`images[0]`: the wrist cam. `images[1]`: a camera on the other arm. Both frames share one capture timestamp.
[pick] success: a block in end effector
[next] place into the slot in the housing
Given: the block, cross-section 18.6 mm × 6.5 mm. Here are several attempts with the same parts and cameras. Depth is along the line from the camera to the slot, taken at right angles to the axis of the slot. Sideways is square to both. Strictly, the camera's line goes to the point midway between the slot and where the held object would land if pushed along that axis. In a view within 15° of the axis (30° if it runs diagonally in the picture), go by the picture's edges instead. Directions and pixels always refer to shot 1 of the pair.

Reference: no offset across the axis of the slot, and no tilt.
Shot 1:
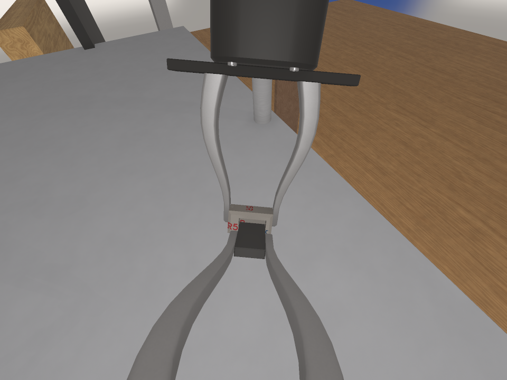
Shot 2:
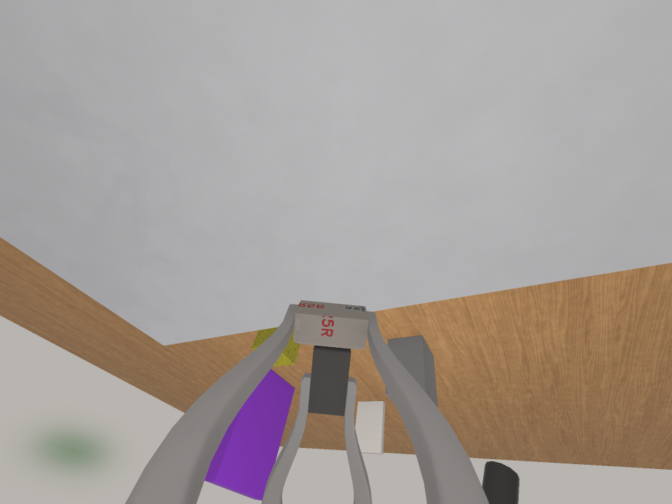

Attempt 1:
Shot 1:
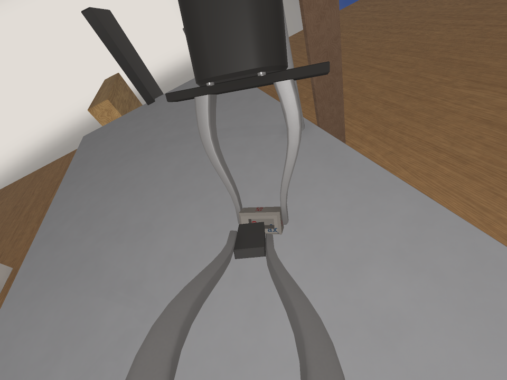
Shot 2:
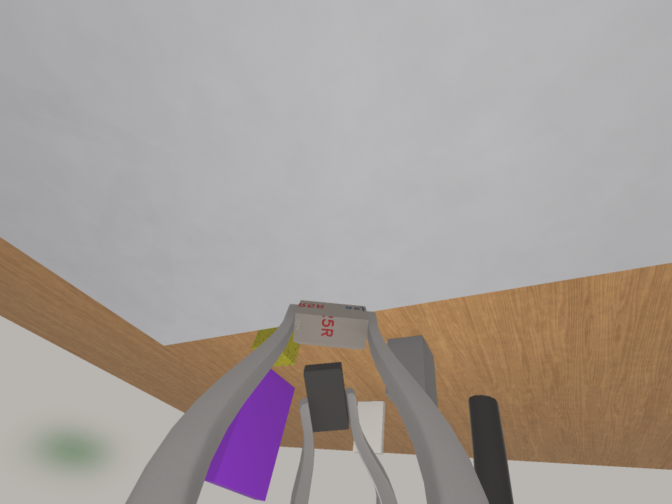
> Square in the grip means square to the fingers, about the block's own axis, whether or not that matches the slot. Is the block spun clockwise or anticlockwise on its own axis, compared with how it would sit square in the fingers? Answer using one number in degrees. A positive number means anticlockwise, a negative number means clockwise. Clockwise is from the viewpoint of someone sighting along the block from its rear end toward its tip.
+12
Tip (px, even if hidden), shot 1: (252, 226)
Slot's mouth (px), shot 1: (261, 223)
